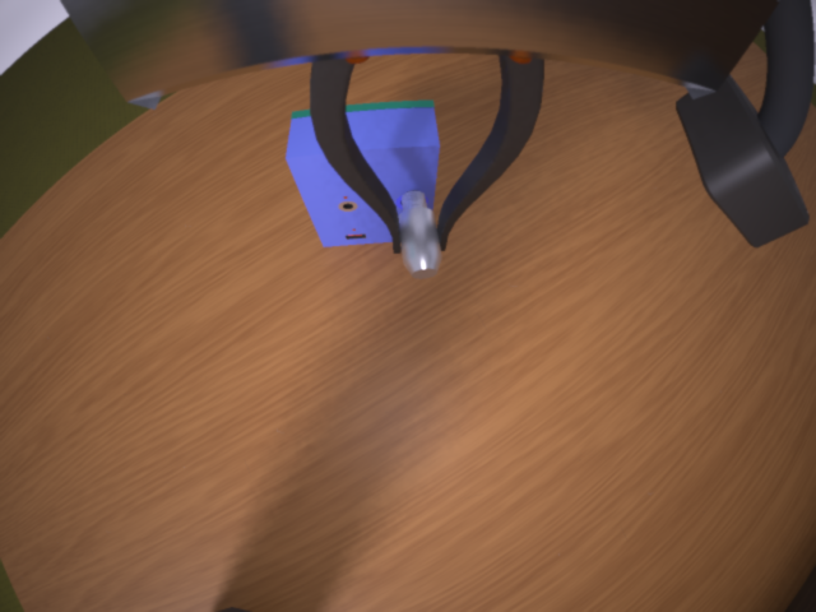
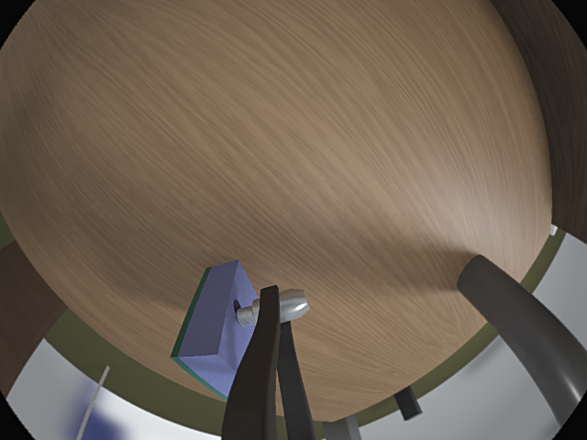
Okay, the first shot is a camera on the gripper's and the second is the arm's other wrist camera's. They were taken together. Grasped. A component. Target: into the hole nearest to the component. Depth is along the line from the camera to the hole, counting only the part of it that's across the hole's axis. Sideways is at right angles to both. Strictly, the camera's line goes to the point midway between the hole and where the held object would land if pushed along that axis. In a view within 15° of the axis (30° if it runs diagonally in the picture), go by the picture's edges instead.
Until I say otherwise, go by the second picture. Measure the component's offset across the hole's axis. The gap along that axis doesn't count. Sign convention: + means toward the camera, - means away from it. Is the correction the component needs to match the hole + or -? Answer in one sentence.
The correction is -.

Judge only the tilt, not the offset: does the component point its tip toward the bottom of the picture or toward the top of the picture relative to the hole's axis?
down

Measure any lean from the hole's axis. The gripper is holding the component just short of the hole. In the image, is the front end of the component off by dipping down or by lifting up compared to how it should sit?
down

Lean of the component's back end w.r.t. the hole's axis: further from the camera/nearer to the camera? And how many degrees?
nearer, 2°
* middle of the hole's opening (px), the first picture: (412, 202)
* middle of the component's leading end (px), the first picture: (412, 194)
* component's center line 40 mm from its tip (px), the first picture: (423, 263)
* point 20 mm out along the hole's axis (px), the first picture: (414, 233)
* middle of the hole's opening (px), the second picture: (237, 308)
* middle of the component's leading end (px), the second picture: (239, 318)
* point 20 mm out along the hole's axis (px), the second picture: (265, 302)
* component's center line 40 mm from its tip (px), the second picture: (298, 301)
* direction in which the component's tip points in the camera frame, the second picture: [-0.94, 0.34, 0.04]
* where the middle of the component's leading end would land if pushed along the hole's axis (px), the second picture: (235, 319)
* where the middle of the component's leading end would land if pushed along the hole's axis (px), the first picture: (412, 191)
